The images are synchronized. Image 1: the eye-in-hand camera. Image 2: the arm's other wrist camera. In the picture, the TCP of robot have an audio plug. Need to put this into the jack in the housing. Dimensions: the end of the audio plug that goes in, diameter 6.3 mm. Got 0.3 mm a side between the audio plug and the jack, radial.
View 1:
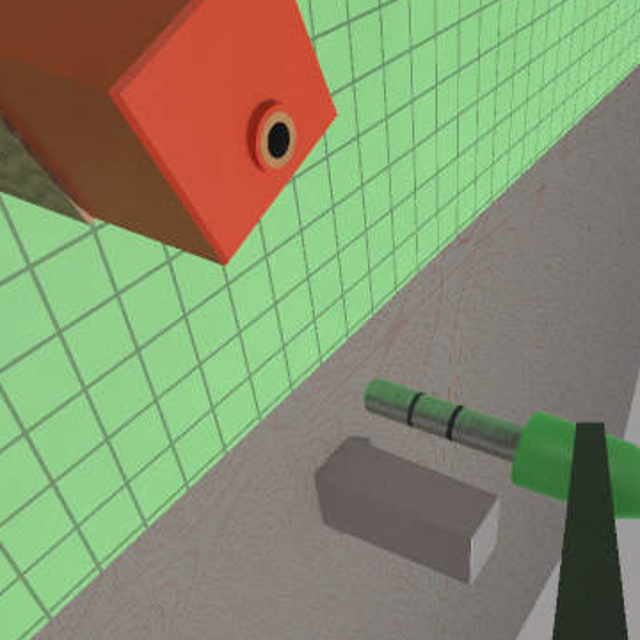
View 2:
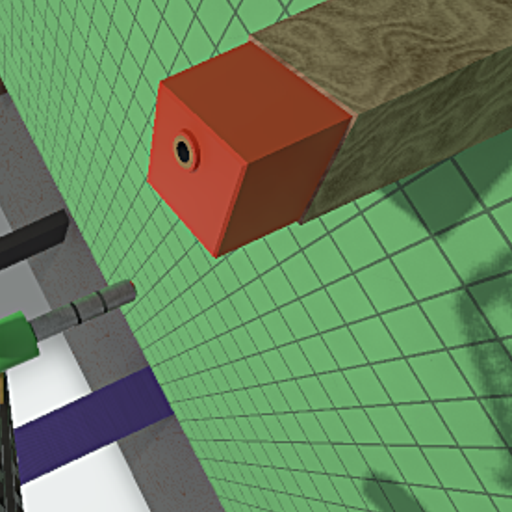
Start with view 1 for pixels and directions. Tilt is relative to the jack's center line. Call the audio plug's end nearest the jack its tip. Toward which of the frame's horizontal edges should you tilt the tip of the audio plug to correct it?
Toward the top edge
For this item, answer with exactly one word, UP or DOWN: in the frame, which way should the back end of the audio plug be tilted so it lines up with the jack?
DOWN
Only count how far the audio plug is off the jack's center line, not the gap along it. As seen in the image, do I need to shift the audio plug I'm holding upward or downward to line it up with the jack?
upward
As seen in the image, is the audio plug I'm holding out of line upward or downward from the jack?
downward
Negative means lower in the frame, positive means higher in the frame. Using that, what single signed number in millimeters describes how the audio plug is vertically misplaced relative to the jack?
-37.9 mm
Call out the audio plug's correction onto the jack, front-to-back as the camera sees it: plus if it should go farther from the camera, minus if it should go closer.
+15.8 mm
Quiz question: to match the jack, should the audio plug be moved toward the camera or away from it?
Away from it
